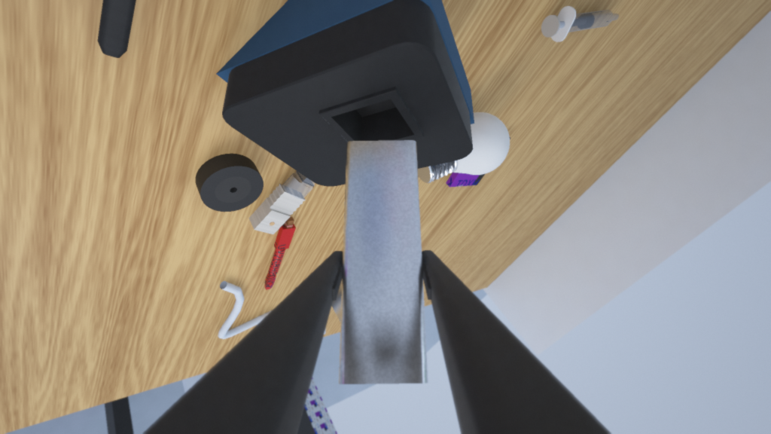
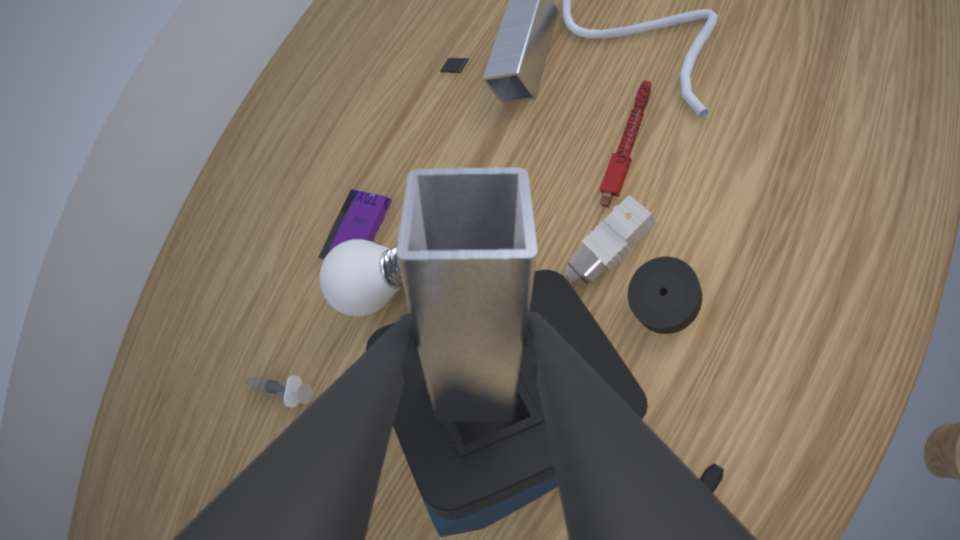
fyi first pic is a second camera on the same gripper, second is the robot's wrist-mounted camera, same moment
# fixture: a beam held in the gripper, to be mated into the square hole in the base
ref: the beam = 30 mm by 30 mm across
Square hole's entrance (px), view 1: [374, 126]
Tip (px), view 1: [382, 158]
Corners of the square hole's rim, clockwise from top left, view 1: [331, 117], [390, 98], [414, 134], [361, 148]
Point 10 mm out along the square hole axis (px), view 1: [374, 144]
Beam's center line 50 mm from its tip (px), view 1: [382, 265]
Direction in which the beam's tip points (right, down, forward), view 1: [-0.01, -0.94, 0.35]
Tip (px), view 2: [474, 385]
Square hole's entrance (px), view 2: [483, 400]
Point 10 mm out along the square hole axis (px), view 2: [483, 390]
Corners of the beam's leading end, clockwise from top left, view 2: [437, 352], [511, 351], [514, 420], [434, 421]
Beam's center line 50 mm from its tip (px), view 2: [471, 313]
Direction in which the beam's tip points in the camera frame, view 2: [0.02, 0.64, 0.77]
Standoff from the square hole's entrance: 18.8 mm
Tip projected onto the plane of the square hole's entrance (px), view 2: [474, 404]
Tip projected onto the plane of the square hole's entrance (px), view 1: [381, 124]

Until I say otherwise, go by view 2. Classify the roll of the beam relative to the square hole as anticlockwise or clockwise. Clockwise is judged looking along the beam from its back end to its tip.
Clockwise

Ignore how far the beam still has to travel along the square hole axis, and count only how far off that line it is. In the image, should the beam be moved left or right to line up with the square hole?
Right

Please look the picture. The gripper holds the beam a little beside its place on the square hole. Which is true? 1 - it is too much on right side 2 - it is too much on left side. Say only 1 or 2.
2

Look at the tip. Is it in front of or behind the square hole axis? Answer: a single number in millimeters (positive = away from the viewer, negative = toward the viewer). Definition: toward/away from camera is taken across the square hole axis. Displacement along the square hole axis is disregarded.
-1.8

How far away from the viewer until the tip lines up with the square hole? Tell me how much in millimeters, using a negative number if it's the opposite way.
+1.8

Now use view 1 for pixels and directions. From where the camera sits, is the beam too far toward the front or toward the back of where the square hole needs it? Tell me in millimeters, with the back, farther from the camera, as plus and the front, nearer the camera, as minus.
-1.9 mm

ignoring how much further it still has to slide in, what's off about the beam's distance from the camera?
it's too close

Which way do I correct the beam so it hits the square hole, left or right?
left
